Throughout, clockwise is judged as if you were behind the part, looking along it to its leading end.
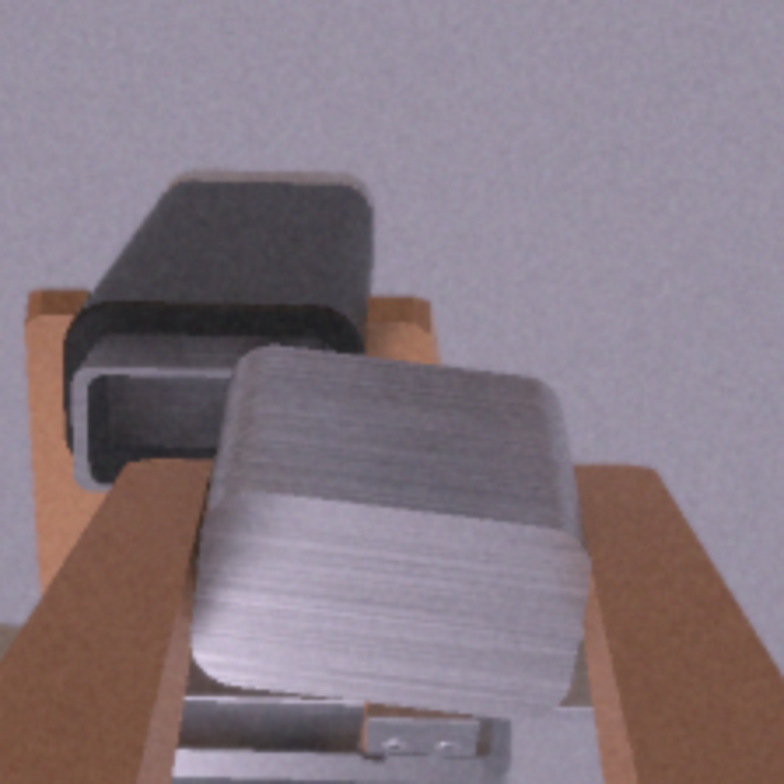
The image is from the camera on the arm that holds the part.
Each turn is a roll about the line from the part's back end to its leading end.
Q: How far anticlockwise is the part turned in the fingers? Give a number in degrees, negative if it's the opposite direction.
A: -7
